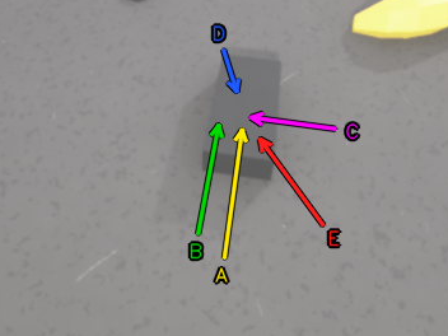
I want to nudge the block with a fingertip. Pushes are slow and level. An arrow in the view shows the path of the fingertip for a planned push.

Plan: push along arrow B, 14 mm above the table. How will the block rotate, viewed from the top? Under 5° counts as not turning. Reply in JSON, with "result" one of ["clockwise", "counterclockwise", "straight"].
{"result": "clockwise"}

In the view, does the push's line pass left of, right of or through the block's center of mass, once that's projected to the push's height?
Left of it

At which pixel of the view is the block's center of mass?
(244, 112)

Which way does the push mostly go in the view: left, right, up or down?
up

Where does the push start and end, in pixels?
From (198, 233) to (218, 125)
